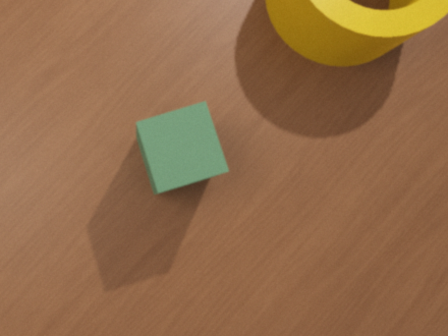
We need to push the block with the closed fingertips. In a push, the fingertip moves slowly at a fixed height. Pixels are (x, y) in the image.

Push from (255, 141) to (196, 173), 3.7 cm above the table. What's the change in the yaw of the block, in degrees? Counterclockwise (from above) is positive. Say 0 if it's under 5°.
-26
